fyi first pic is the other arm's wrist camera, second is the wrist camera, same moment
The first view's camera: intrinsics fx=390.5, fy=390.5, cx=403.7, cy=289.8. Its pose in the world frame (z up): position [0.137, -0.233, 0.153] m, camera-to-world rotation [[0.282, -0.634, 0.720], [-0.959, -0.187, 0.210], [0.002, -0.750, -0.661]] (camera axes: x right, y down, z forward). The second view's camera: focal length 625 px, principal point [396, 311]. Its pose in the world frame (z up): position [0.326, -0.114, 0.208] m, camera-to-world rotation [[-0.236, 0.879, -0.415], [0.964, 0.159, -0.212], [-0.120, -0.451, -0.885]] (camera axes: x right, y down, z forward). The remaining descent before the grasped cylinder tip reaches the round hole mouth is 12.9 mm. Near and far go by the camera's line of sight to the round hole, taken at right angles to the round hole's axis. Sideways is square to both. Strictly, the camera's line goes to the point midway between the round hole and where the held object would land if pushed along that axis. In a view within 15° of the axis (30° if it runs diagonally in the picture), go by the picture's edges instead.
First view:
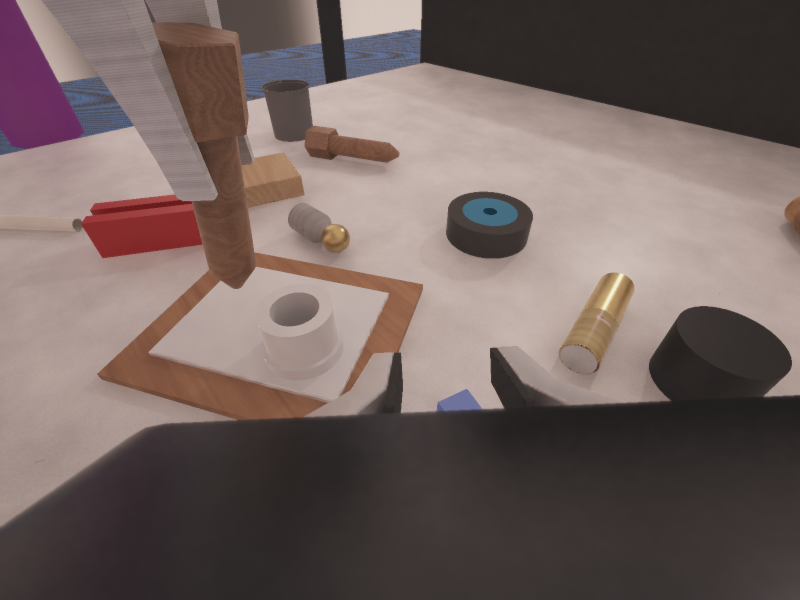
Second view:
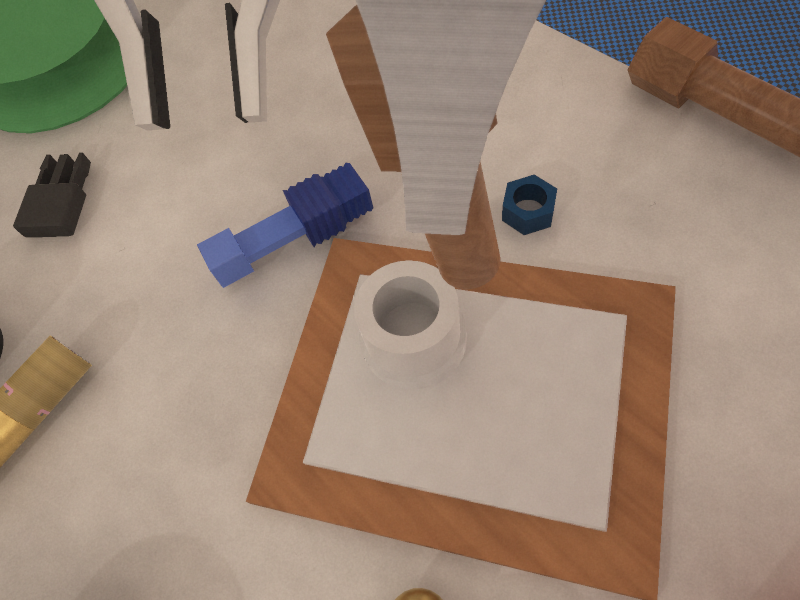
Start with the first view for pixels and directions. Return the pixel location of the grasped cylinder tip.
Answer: [236, 285]

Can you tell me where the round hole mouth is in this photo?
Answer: [294, 308]

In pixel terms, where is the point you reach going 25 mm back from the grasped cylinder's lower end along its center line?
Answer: [226, 235]

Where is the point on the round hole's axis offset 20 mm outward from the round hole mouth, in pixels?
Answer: [285, 272]

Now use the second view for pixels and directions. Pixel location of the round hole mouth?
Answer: [405, 305]

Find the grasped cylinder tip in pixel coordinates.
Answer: [474, 279]

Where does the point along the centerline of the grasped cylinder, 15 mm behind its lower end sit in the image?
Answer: [466, 253]

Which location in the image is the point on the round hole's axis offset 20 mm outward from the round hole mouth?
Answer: [398, 273]

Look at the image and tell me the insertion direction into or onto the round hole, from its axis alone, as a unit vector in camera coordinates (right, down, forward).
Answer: [0.12, 0.45, 0.88]

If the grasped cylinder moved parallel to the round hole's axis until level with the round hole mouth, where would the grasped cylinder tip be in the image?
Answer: [474, 300]

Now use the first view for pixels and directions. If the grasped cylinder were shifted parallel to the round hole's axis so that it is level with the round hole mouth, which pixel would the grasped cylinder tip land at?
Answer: [245, 307]

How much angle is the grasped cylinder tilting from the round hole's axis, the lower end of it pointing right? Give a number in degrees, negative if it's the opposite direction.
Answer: -7

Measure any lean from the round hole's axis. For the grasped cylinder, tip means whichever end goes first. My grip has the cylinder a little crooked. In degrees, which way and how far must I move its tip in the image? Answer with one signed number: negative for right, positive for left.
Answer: -7°

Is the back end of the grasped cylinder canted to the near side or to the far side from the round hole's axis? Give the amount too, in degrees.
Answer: 4° to the near side

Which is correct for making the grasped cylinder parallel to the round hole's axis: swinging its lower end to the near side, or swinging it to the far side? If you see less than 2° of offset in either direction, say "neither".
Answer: Near side

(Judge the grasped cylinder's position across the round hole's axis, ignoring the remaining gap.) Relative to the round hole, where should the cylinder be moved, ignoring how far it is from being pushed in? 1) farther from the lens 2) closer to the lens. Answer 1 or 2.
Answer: 2

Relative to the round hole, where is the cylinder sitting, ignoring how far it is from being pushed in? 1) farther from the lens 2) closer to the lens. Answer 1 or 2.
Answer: 1

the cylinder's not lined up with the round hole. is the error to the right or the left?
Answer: to the left
